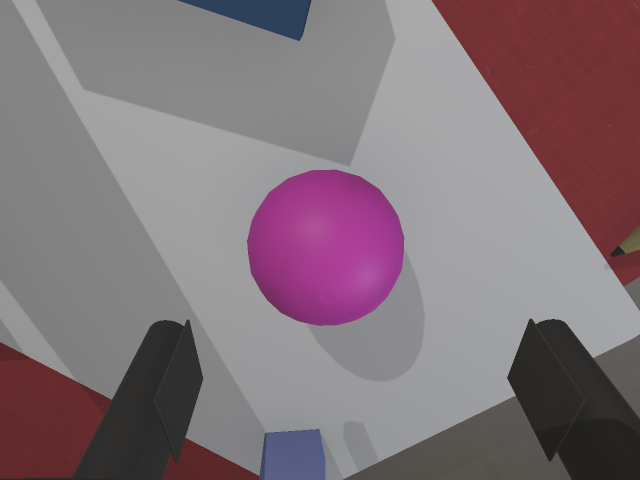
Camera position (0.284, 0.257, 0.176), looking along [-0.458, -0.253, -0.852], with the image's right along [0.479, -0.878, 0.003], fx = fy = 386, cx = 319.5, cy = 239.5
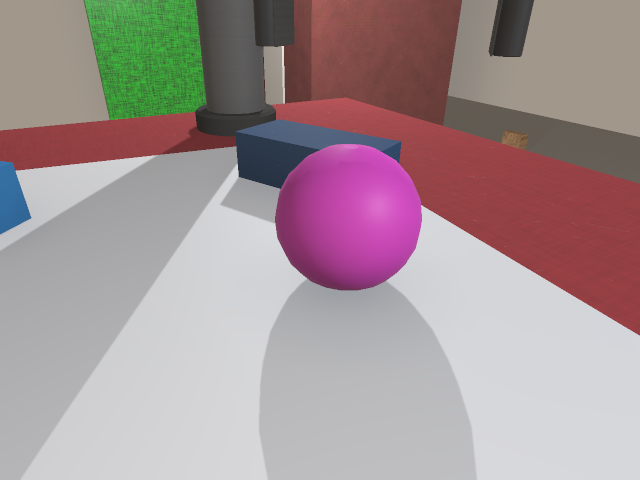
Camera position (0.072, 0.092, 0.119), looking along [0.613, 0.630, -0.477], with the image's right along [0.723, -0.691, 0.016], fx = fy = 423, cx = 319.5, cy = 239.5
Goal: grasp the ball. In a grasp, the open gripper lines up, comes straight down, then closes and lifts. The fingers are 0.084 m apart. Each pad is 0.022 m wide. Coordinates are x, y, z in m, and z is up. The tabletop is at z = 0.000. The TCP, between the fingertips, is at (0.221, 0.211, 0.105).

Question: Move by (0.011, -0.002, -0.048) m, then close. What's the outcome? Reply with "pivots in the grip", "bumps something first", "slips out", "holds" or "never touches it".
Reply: slips out

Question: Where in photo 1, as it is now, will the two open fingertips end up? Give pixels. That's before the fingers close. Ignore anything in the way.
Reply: (247, 229) and (484, 229)

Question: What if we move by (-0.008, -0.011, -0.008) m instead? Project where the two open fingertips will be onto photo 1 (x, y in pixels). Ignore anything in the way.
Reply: (232, 358) and (515, 357)
